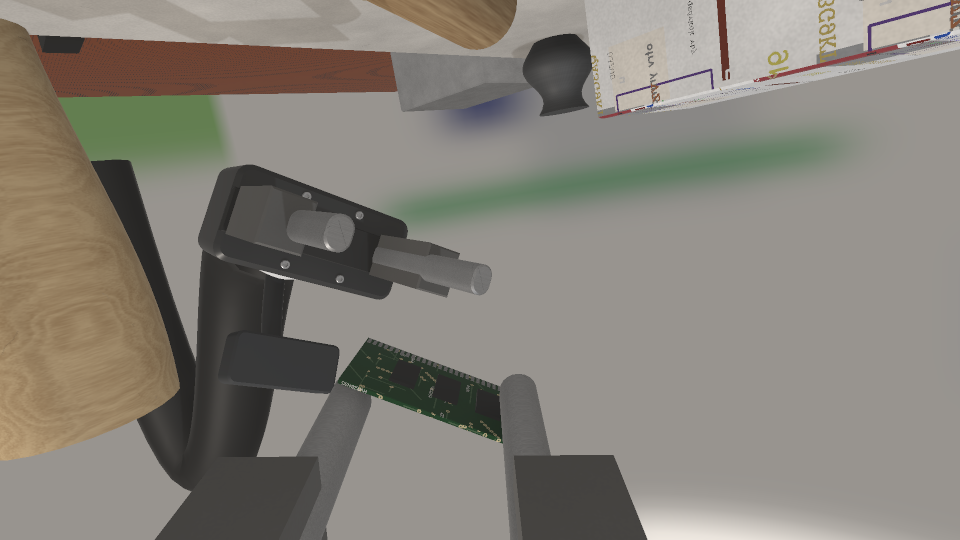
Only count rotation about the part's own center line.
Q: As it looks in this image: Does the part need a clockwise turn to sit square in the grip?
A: no
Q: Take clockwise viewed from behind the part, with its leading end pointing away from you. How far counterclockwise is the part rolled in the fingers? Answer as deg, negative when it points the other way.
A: -21
